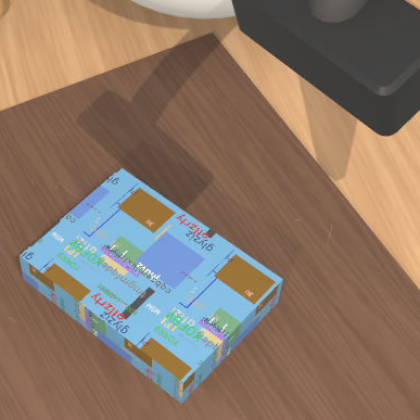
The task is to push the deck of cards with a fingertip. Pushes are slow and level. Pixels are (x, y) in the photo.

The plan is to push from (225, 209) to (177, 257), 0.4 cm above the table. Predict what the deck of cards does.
It slides along with almost no turn.
